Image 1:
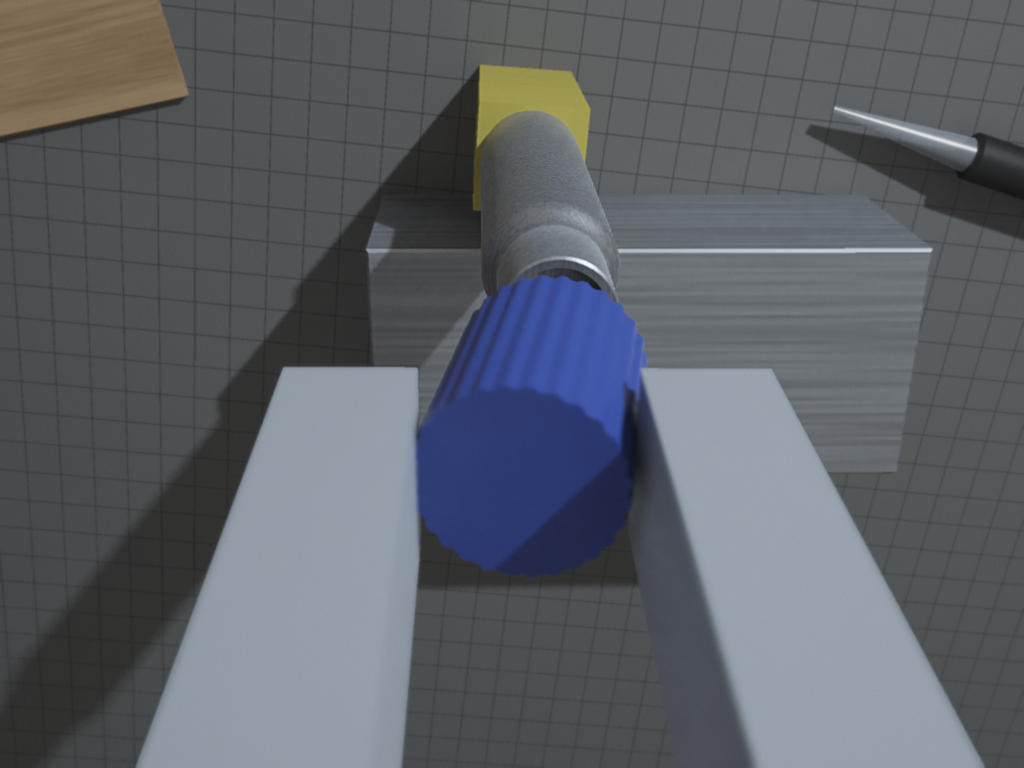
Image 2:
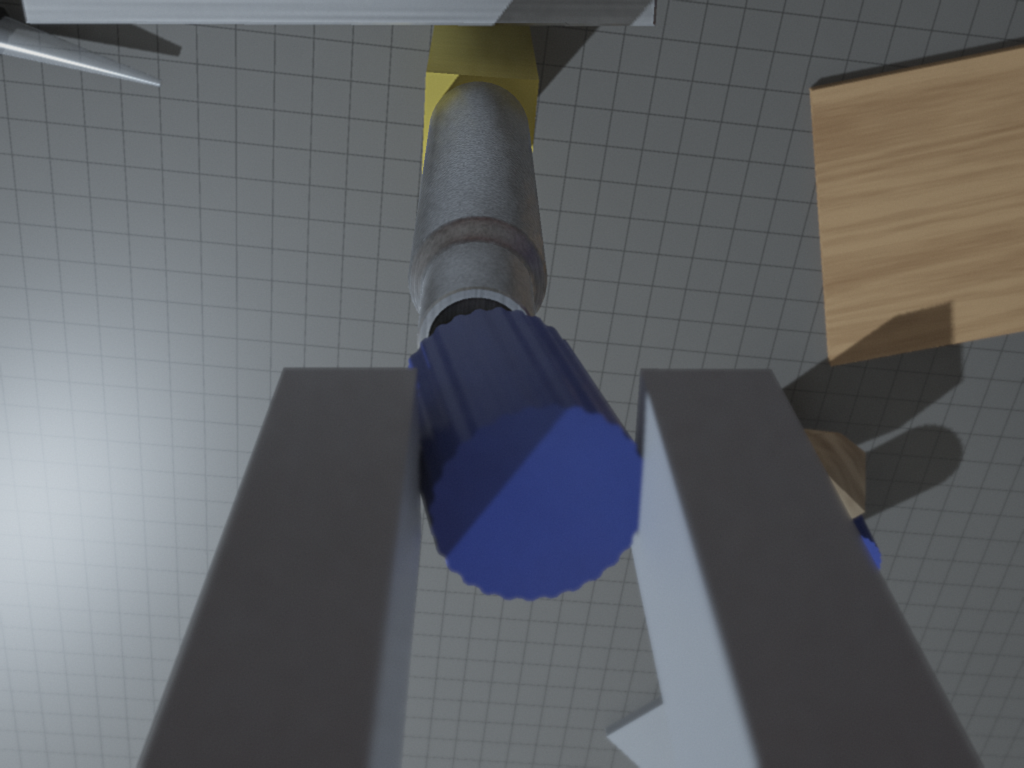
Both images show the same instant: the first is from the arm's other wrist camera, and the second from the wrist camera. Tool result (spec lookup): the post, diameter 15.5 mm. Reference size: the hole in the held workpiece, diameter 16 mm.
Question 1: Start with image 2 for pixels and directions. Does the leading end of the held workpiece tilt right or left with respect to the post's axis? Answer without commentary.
left
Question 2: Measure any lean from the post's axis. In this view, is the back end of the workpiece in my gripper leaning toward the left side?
No
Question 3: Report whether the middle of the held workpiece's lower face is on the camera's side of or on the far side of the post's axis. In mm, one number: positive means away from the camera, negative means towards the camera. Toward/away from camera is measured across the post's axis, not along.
-0.5
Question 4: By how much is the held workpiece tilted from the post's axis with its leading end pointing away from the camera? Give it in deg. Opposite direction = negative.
5
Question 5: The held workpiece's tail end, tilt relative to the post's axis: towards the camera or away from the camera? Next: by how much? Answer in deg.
towards, 5°
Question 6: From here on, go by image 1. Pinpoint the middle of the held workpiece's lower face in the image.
(552, 362)
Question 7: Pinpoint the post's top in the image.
(559, 315)
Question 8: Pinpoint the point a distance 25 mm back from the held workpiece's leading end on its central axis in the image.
(520, 480)
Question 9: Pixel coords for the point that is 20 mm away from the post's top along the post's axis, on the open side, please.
(570, 377)
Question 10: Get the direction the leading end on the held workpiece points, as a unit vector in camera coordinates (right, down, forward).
[0.16, -0.47, 0.87]
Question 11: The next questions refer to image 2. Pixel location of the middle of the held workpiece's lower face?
(490, 394)
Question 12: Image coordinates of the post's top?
(477, 342)
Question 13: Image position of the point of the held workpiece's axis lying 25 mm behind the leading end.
(539, 501)
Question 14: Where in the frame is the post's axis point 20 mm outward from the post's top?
(476, 423)
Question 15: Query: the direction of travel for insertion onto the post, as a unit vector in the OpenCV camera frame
[-0.03, -0.49, 0.87]
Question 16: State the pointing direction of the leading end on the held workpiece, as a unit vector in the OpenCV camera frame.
[-0.21, -0.41, 0.89]
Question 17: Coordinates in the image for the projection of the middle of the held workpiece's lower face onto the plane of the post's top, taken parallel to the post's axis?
(490, 338)
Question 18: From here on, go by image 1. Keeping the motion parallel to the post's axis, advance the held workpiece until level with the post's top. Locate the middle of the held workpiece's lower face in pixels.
(546, 319)
